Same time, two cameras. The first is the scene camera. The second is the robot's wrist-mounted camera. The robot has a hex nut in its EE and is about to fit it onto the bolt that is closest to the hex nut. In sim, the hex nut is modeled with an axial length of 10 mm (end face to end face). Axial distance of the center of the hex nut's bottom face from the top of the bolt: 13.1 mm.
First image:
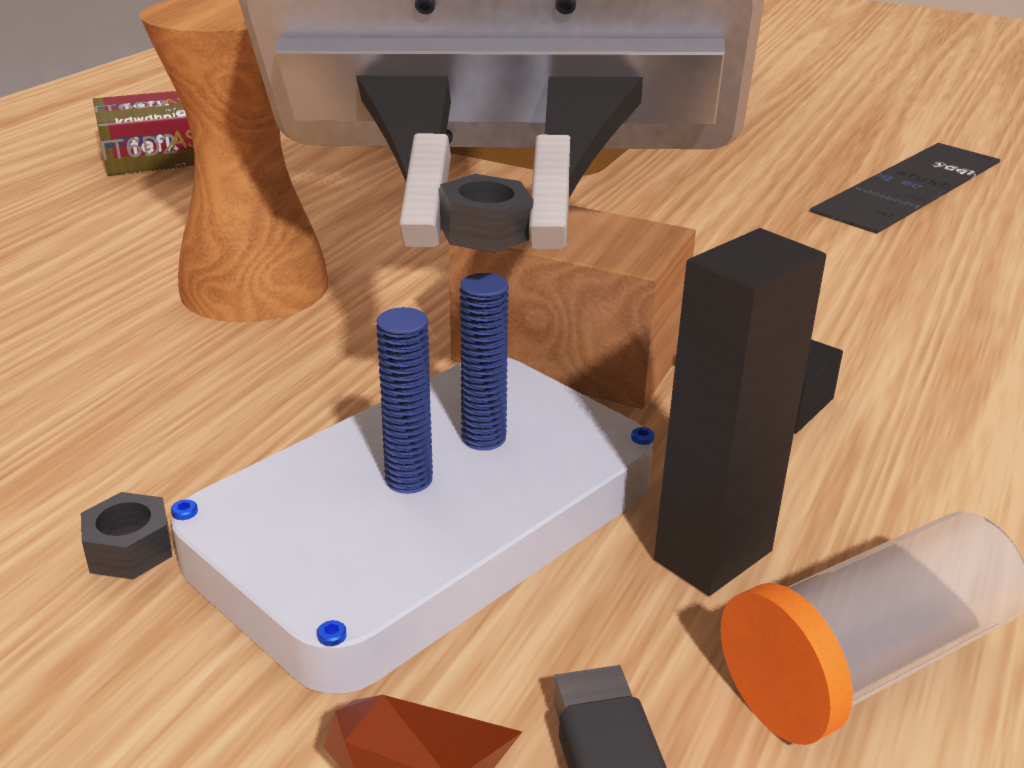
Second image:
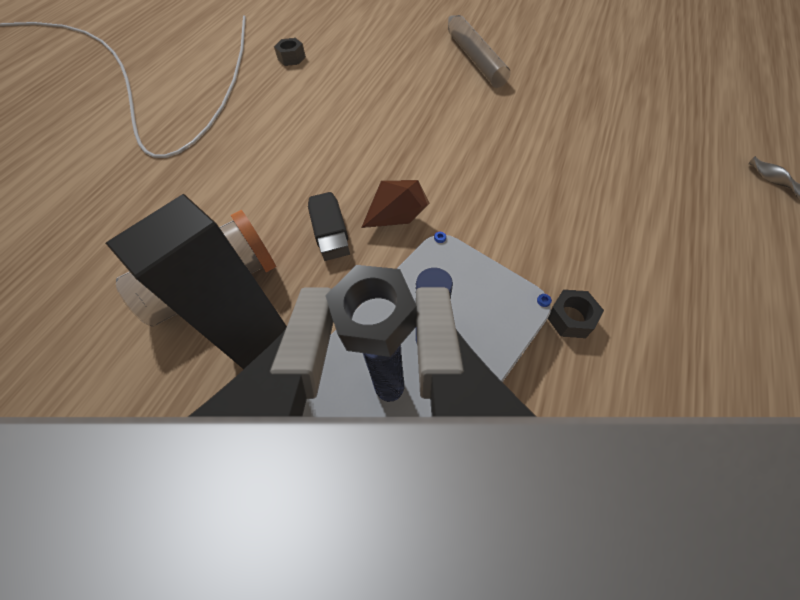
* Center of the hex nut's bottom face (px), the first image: (484, 232)
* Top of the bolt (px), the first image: (484, 282)
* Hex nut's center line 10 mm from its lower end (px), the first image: (486, 192)
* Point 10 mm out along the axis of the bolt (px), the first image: (484, 244)
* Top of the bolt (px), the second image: (380, 341)
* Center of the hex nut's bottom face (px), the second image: (376, 319)
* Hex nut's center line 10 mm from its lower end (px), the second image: (370, 300)
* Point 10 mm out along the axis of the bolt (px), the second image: (377, 326)
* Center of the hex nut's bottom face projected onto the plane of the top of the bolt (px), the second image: (380, 340)
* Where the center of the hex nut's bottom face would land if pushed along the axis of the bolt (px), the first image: (484, 283)
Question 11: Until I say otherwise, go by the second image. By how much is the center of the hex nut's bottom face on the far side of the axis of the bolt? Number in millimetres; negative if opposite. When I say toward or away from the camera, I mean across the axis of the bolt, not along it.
+0.3
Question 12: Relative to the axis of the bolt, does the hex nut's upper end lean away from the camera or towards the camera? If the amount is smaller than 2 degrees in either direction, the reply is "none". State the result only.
none
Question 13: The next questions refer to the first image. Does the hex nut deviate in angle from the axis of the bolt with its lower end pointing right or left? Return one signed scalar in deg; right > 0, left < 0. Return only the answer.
-2.9
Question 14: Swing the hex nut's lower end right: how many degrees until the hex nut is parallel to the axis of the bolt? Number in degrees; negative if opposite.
+2.9
